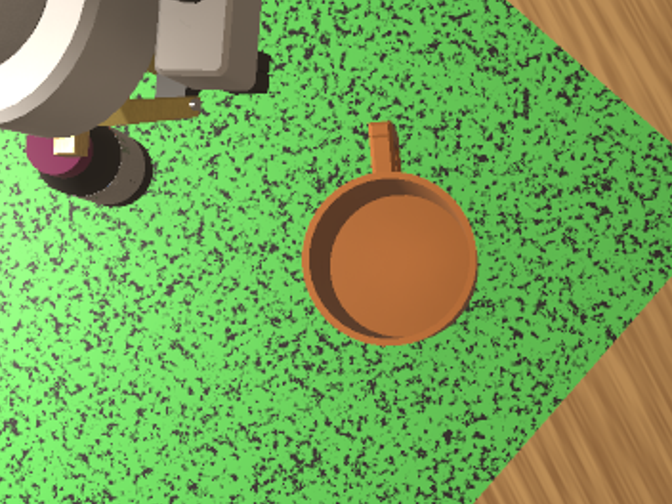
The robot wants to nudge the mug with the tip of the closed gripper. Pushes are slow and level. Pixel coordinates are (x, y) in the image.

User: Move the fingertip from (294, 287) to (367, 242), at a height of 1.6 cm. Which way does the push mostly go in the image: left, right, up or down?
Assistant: right

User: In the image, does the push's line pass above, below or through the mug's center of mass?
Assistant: Above it

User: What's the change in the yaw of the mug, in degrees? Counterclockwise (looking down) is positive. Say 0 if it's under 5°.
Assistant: -16
